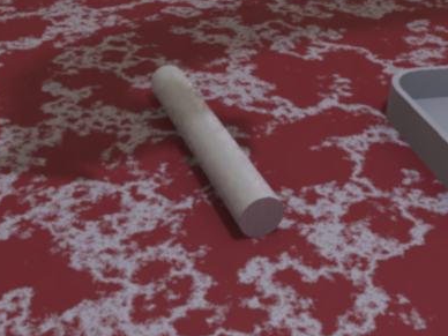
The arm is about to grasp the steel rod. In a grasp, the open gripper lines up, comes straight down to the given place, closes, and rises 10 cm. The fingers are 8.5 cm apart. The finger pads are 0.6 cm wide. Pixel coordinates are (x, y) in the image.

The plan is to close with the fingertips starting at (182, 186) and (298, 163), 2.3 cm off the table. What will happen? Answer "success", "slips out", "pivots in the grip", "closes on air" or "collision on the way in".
slips out
